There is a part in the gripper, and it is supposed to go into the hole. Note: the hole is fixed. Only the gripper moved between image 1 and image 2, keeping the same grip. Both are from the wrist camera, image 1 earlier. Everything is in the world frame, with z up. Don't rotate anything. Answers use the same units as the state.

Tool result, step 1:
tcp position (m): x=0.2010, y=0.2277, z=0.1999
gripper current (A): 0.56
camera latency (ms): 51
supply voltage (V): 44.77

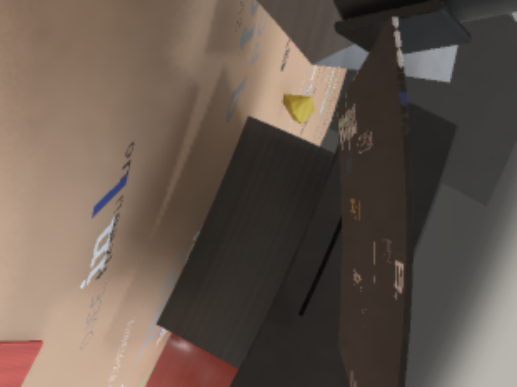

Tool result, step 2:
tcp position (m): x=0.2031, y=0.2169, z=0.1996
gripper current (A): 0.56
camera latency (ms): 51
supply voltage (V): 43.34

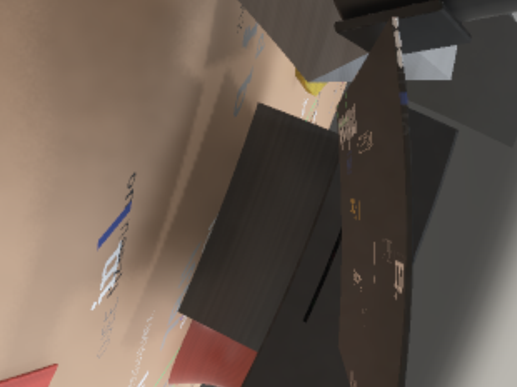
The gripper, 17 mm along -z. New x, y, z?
x=0.2031, y=0.2169, z=0.1826
